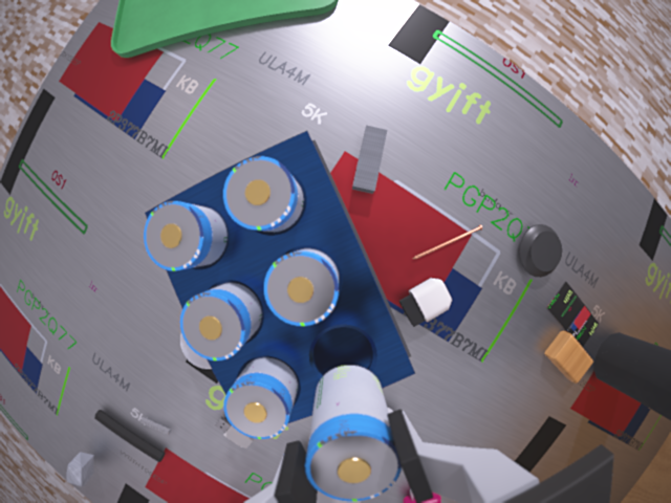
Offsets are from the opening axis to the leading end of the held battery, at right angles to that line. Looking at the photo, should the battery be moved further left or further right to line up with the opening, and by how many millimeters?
Further left, 2.0 mm
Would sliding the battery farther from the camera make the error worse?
Yes
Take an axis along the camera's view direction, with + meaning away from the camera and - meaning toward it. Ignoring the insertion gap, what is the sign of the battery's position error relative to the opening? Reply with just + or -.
+
